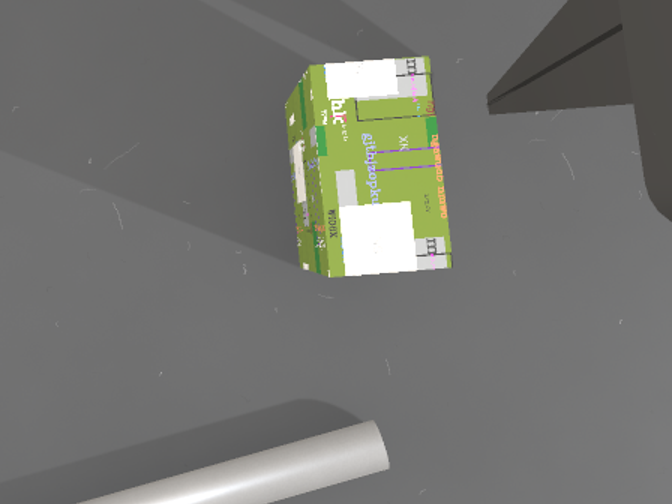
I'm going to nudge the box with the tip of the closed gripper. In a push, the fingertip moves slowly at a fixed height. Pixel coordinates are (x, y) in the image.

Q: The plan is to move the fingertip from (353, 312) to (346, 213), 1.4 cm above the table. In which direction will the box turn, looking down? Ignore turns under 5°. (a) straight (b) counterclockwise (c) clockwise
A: a
